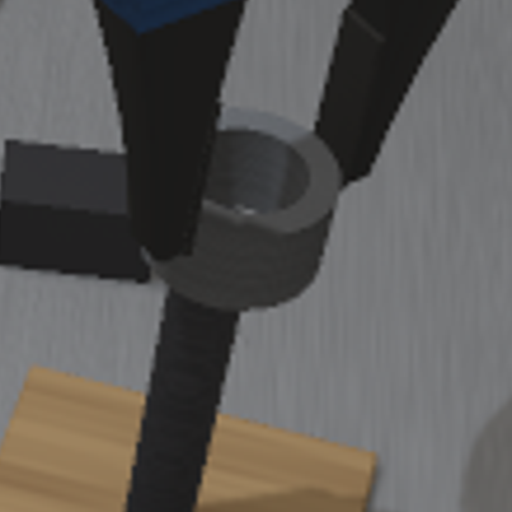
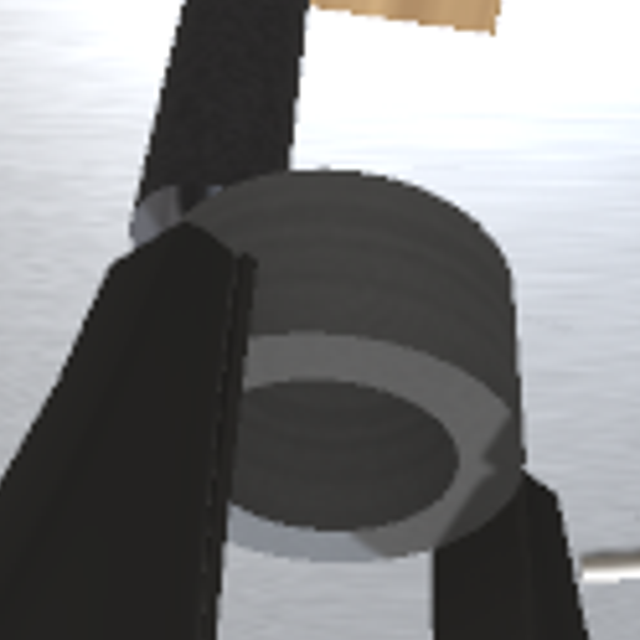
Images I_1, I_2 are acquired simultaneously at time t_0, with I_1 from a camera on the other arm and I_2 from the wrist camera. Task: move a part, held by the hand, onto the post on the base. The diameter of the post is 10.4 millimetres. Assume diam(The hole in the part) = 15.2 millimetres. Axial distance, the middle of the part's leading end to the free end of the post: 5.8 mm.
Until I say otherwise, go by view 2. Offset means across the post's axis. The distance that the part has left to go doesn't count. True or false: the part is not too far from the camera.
True

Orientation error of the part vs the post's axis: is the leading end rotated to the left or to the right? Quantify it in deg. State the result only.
0 degrees

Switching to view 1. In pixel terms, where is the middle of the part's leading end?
(230, 247)

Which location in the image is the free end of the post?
(218, 230)

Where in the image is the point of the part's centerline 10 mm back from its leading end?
(243, 188)

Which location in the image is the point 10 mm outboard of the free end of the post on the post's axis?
(231, 173)

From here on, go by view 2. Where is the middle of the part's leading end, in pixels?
(334, 296)

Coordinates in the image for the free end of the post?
(205, 239)

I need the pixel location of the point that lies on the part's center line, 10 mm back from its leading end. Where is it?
(327, 420)

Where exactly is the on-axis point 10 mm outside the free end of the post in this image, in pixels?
(187, 351)

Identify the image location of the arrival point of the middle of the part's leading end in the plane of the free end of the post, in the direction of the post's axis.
(338, 233)

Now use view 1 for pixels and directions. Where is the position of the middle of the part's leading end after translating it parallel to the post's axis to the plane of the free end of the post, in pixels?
(223, 279)
